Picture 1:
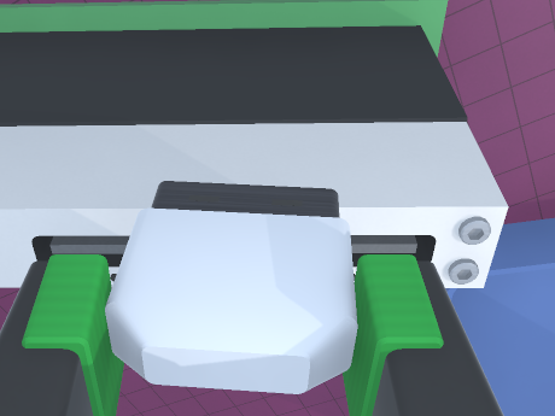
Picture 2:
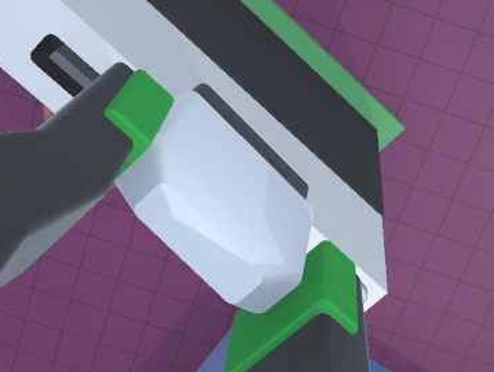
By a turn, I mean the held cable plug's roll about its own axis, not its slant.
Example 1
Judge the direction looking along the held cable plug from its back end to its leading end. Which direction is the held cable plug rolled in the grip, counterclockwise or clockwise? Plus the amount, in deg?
0.0°

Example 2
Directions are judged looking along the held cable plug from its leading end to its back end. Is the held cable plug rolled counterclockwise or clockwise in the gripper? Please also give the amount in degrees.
0.0°
